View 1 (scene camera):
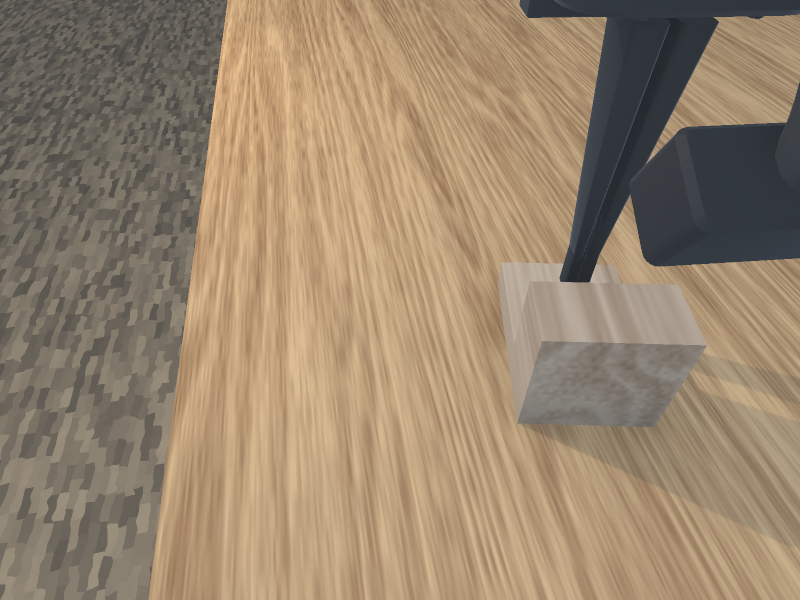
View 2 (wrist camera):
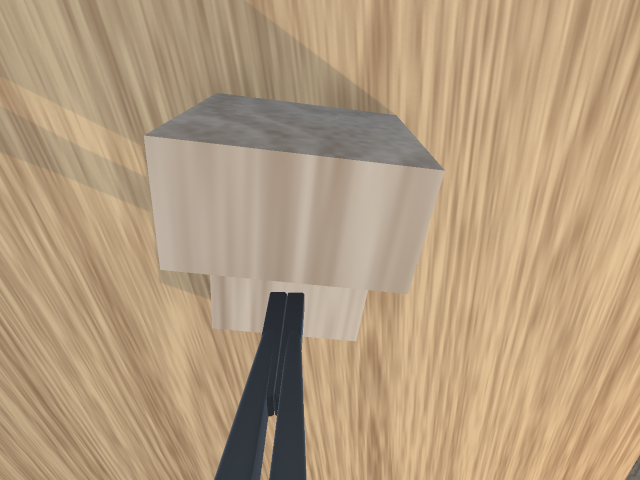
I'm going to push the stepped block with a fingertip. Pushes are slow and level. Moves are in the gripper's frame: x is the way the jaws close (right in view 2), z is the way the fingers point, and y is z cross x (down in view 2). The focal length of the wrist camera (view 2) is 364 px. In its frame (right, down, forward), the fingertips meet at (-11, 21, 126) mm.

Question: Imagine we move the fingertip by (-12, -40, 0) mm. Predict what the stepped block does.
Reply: It slides, and turns clockwise by about 10° (seen from above).
